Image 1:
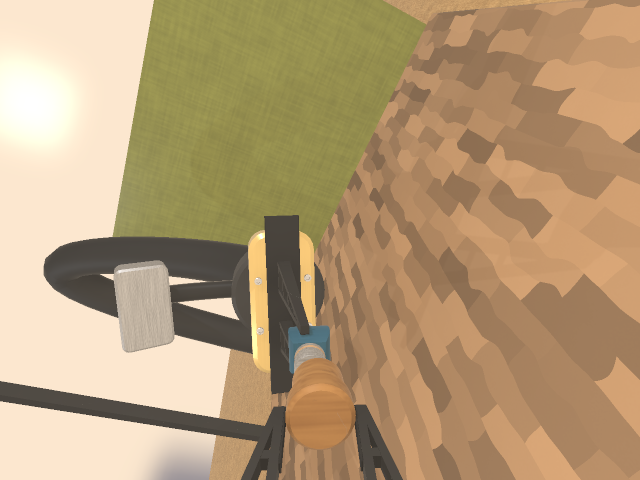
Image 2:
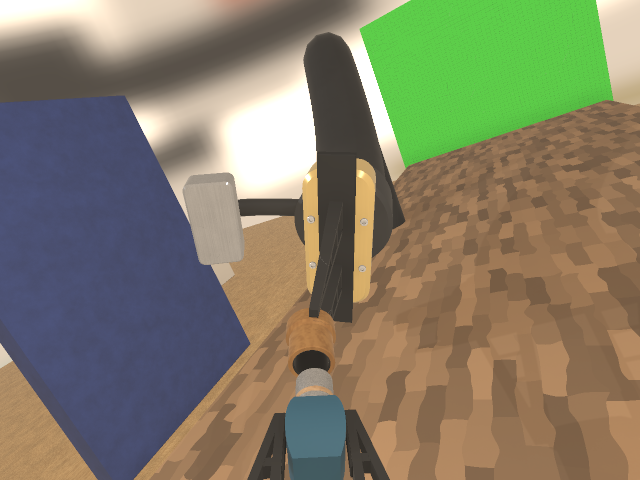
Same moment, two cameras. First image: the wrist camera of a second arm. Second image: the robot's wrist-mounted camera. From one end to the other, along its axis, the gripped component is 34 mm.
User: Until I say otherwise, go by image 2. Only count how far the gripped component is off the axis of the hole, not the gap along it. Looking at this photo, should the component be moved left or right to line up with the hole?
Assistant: It should be moved left.
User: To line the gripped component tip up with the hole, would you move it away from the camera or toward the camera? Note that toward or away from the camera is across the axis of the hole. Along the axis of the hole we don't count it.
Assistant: away
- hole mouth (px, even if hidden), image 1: (317, 381)
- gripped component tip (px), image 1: (310, 371)
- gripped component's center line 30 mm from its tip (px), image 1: (309, 342)
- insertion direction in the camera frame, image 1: [0.05, 0.10, -0.99]
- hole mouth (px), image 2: (311, 364)
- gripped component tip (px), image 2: (314, 380)
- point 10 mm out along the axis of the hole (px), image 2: (312, 384)
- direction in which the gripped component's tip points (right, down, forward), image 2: [-0.04, -0.44, 0.90]
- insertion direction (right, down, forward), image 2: [-0.04, -0.44, 0.90]
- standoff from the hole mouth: 1.05 cm
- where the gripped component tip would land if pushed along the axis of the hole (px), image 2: (313, 359)
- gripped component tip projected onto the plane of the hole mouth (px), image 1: (311, 384)
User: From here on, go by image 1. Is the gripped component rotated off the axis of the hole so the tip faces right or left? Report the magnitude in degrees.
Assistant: 0 degrees
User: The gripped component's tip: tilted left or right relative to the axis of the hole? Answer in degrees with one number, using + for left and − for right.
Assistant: 0
